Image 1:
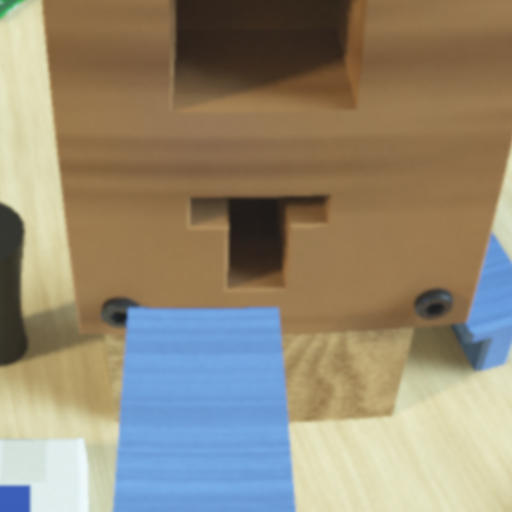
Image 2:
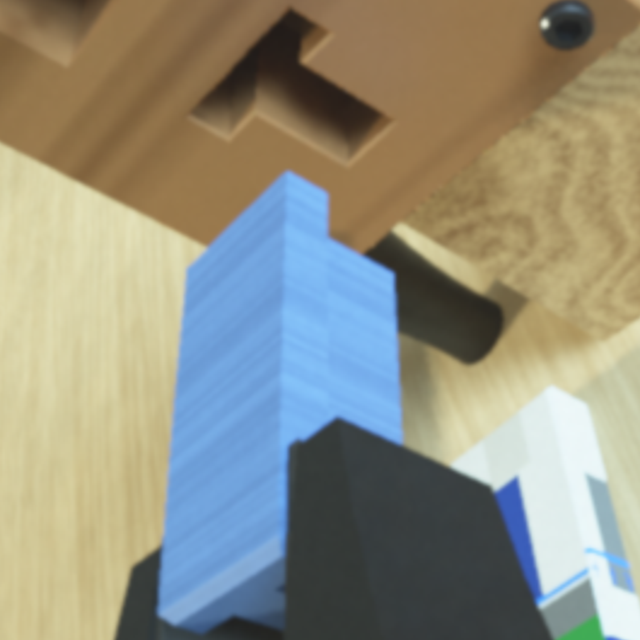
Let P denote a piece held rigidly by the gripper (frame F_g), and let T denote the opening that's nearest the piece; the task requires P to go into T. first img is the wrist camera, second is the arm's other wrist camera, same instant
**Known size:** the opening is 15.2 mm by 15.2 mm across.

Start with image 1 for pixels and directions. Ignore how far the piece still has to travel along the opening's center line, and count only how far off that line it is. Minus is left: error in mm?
-6 mm
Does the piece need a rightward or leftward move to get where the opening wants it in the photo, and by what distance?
Rightward, 6 mm
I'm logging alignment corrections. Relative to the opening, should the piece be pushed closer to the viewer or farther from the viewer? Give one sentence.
It should be pushed closer to the viewer.
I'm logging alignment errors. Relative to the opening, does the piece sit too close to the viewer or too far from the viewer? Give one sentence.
It sits too far from the viewer.
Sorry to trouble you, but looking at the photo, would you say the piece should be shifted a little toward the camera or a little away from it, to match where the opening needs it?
toward
